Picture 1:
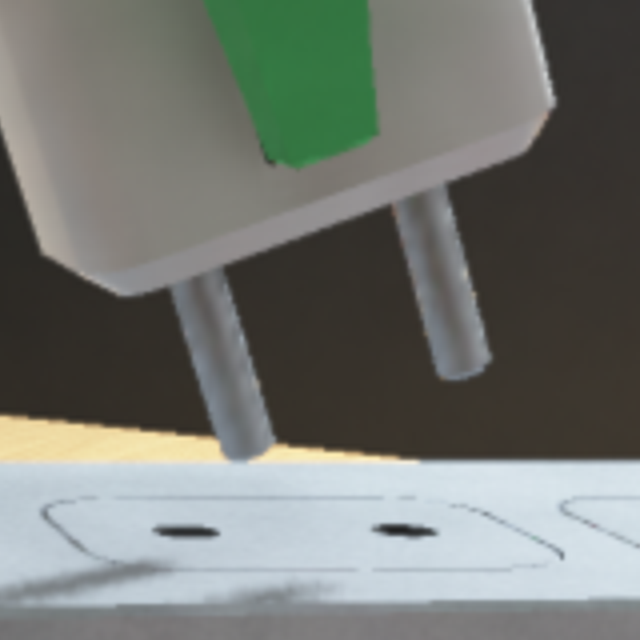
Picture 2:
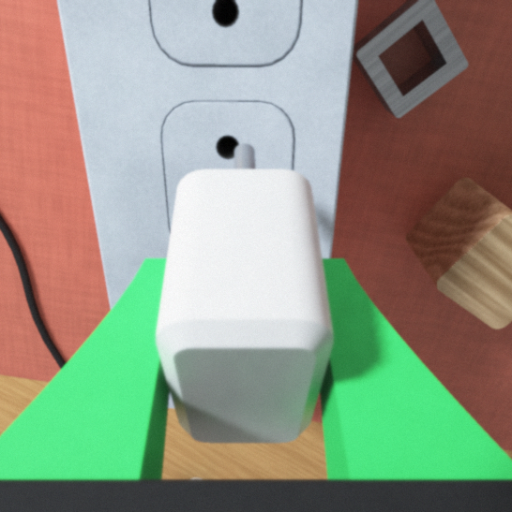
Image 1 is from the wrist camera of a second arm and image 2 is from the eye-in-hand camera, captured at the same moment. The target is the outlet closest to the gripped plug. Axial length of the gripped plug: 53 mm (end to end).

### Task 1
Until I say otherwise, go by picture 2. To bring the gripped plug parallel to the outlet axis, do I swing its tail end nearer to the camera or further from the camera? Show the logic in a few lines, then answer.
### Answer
If it were straight, the gripped plug would be seen about 18° from end-on
It's seen about 39° from end-on
Its tail end leans 39 - 18 = 21° further from the camera, so its tip points nearer to the camera
Final answer: nearer

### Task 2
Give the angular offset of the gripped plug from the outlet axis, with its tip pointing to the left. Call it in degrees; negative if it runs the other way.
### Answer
5

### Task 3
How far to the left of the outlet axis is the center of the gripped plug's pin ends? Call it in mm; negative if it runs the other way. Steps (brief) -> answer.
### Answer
Tip at (244, 186), outlet at (228, 185)
Gap along the axis ≈ 10.5 mm
Pushed straight in, it lands at (246, 173)
Its miss has a component of 15.5 px to the right
Scale that way ≈ 4.0 px/mm
Offset = 15.5 / 4.0 = 3.9 mm
Final answer: -3.9

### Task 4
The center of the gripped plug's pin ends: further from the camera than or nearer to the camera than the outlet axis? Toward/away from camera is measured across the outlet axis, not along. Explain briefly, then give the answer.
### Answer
Picture 2: tip at (244, 186), outlet at (228, 185)
Picture 1: tip at (358, 412), outlet at (296, 531)
Let g be the gap along the axis, d the offset away from picture 2's camera, and s the offset to the right in picture 2
s ≈ 3.9 mm
In picture 2 it looks -0.6 mm out along the axis: 0.31 g + 0.95 d - 0.05 s = -0.6
In picture 1 it looks 9.7 mm out along the axis: 0.98 g - 0.03 d - 0.18 s = 9.7
Solving: g = 10.5 mm, d = -3.9 mm
Final answer: nearer
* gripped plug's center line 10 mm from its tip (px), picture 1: (324, 294)
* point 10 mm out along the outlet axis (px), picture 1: (303, 410)
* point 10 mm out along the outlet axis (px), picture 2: (225, 198)
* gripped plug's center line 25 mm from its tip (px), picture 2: (244, 268)
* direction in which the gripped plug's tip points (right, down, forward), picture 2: [0.00, -0.77, 0.64]
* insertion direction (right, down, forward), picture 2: [0.03, -0.49, 0.87]
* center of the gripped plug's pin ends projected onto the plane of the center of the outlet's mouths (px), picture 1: (350, 541)

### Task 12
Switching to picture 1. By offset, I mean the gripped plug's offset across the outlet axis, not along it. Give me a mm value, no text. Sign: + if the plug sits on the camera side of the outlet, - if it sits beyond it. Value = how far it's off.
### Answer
3.2
